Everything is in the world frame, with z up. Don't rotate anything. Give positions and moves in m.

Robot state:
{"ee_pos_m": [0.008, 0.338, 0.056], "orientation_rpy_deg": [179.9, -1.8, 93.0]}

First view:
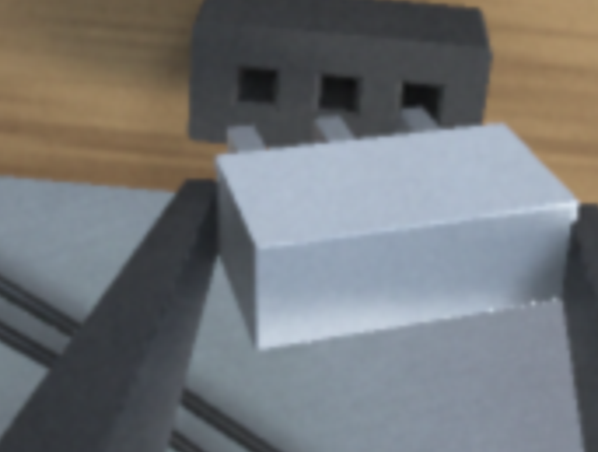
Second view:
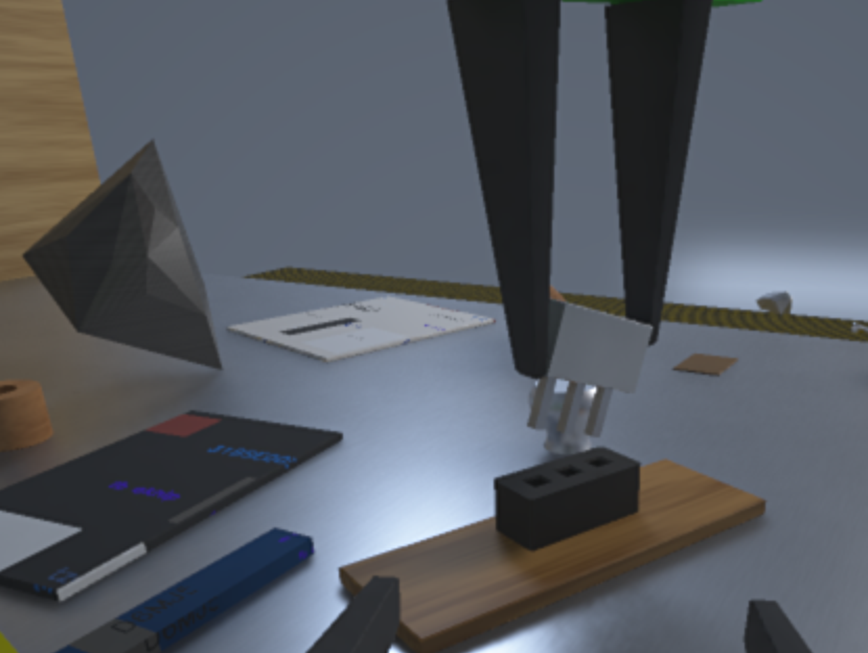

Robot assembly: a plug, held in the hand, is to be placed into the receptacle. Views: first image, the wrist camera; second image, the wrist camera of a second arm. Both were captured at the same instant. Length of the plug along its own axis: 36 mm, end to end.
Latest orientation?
[179.9, -1.8, 93.0]
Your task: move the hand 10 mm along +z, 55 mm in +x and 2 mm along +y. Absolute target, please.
[0.063, 0.340, 0.066]
